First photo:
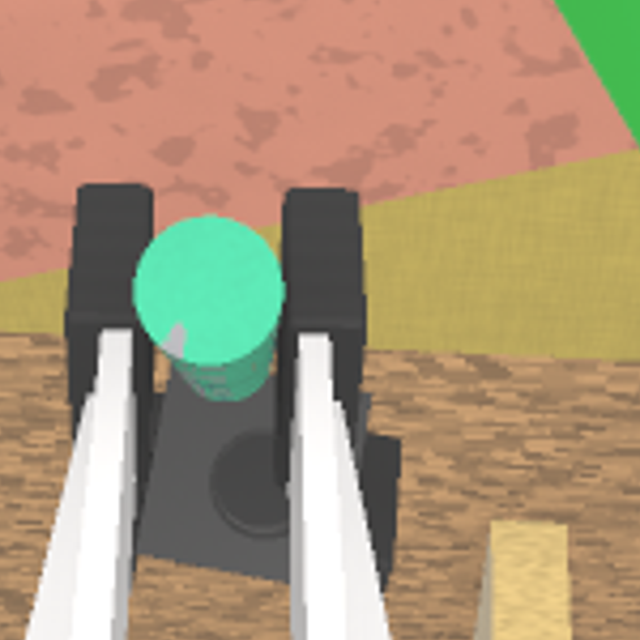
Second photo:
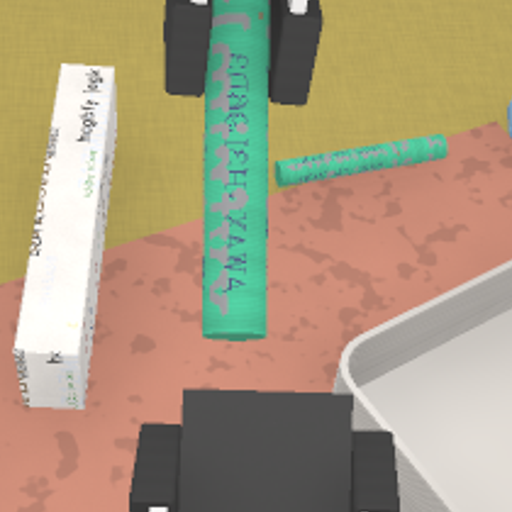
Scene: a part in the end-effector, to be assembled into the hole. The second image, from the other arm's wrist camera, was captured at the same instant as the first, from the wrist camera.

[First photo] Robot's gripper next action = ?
Shift the part 0.0046 m right and 0.0145 m down in the image. Then push it straight in.
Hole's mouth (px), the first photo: (264, 483)
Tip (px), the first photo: (225, 354)
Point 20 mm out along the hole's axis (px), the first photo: (270, 488)
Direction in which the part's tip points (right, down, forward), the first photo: [0.04, 0.15, 0.99]
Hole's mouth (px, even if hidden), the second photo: (277, 396)
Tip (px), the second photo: (234, 336)
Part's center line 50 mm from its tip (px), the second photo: (237, 35)
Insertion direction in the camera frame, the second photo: [-0.03, 1.00, -0.02]
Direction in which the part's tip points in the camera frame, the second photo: [-0.01, 1.00, -0.03]
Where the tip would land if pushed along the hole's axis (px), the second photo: (232, 400)
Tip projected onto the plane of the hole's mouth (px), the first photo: (224, 358)
